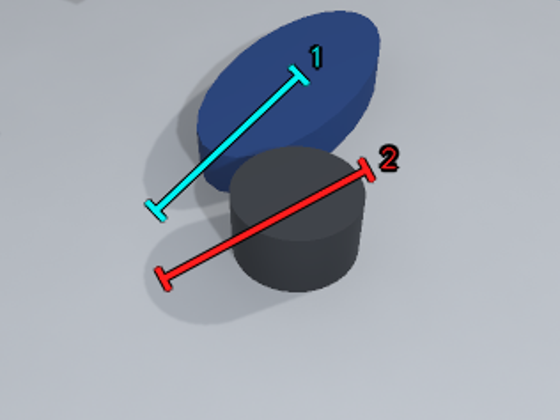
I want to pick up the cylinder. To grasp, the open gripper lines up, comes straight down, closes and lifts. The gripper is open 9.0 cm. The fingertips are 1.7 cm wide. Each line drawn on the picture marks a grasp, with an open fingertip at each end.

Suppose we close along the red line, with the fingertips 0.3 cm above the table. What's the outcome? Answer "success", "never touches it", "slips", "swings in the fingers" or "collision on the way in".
success
